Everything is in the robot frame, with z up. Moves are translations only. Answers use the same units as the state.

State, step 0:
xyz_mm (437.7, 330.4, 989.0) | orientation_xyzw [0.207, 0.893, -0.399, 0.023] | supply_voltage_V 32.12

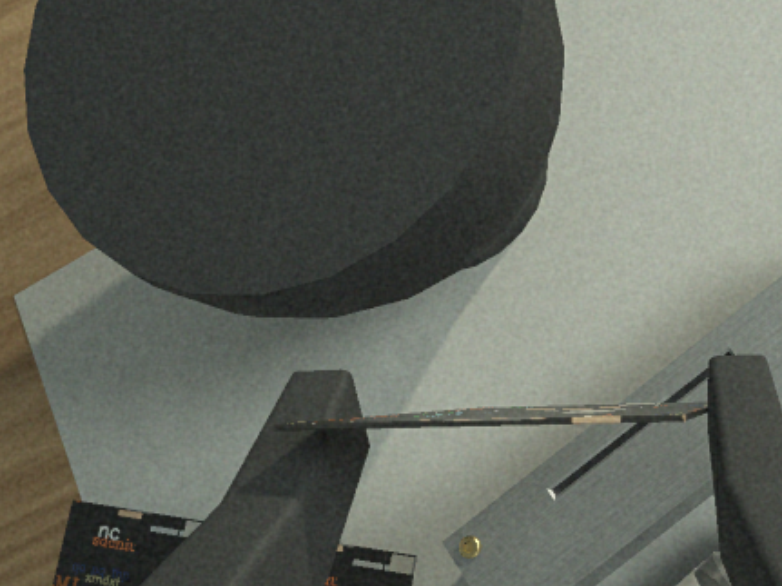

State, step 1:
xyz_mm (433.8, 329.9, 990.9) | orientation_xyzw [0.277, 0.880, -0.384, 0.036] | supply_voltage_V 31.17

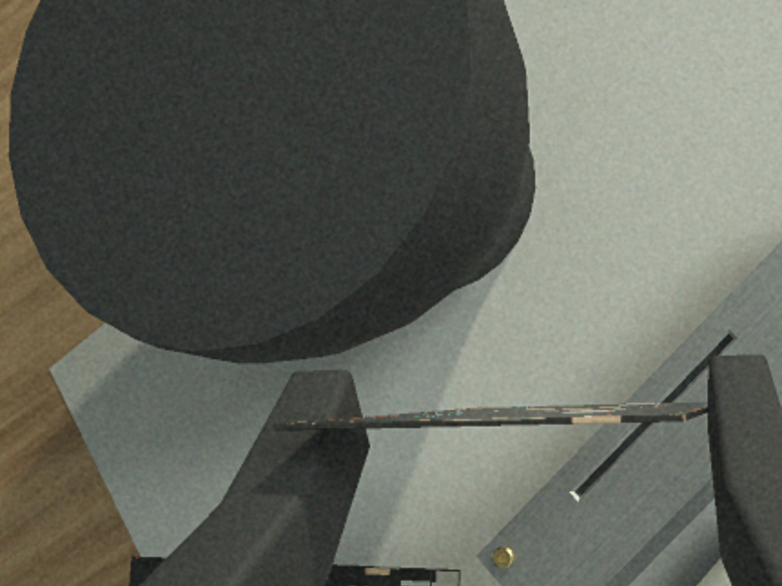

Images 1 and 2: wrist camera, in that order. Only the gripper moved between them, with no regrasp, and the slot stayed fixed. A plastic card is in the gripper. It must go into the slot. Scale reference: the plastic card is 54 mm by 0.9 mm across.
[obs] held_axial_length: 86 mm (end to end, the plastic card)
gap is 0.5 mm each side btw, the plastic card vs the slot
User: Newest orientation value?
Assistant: [0.277, 0.880, -0.384, 0.036]
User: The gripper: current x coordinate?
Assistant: 433.8 mm
